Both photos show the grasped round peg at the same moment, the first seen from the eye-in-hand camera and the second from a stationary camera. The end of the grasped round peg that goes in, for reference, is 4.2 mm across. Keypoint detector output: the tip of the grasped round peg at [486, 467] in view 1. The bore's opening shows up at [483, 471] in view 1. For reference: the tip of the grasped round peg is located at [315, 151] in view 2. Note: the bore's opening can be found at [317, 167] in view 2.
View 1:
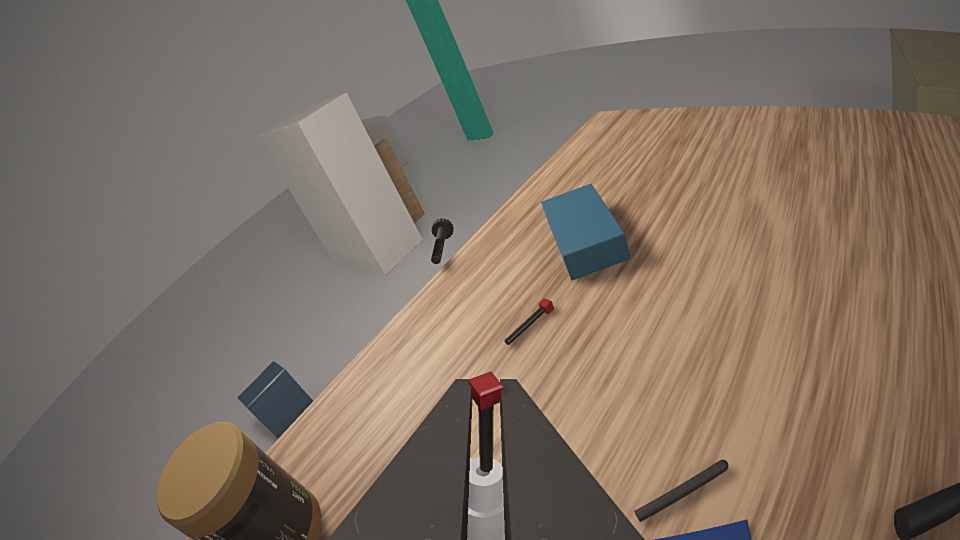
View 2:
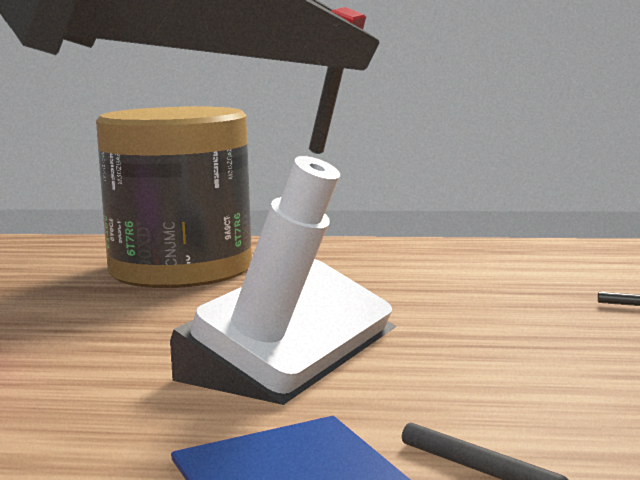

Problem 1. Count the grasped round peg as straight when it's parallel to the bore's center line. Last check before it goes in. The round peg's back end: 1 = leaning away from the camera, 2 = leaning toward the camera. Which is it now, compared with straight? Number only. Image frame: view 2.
2
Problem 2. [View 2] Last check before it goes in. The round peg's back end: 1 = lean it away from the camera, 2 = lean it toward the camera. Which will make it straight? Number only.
1
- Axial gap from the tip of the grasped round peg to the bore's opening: 5.1 mm
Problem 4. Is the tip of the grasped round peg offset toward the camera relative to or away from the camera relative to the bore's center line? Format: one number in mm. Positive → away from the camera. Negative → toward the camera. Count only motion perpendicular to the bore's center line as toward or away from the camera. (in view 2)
-2.7
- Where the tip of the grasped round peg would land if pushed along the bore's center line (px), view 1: [486, 478]
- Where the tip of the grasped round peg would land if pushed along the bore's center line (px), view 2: [309, 168]
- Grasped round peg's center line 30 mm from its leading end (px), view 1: [485, 403]
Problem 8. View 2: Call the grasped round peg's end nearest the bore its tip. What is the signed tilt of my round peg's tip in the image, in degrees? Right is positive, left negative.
6°
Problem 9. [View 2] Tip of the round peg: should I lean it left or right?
Left.
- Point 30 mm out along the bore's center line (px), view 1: [482, 400]
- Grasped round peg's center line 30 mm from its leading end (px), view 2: [341, 43]
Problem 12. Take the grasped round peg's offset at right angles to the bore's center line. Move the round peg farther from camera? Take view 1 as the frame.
Yes
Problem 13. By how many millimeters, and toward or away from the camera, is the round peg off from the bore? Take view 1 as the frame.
3.2 mm toward the camera.
